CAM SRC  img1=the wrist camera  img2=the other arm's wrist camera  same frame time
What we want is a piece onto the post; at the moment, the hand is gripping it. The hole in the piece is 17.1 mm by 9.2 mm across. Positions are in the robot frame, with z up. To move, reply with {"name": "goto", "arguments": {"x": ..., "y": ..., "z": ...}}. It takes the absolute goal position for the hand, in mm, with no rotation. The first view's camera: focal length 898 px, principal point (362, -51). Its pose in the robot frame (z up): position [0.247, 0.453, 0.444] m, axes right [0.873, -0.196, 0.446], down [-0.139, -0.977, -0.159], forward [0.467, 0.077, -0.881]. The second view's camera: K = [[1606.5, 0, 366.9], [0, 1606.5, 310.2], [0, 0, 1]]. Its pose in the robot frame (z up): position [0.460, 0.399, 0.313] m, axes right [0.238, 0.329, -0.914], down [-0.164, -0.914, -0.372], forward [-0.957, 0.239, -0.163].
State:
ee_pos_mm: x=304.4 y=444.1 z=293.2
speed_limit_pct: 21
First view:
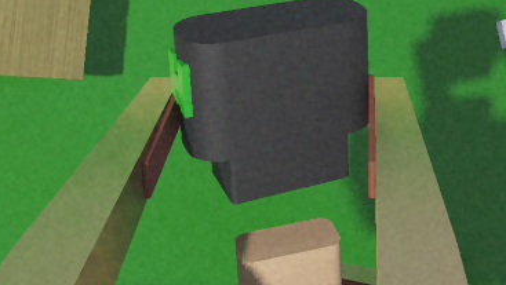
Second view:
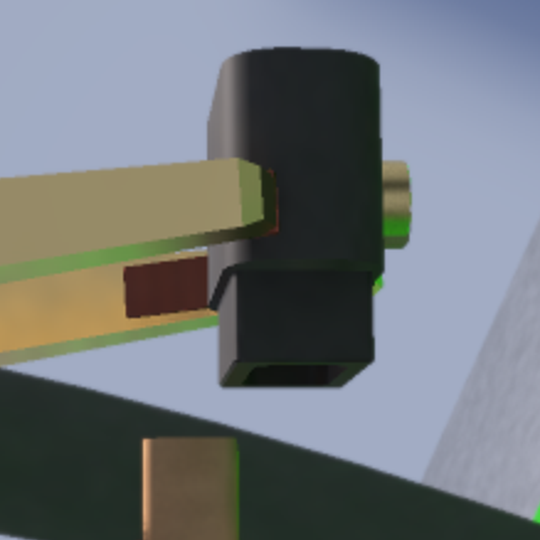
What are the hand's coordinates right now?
x=304.4 y=444.1 z=293.2
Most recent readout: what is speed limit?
21%
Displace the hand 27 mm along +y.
{"name": "goto", "arguments": {"x": 304.4, "y": 471.1, "z": 293.2}}
